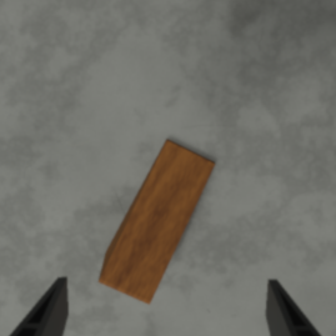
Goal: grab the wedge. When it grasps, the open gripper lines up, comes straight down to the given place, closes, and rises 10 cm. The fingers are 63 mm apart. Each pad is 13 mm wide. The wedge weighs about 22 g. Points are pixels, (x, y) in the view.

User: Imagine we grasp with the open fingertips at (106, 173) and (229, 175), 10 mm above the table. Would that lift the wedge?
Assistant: No
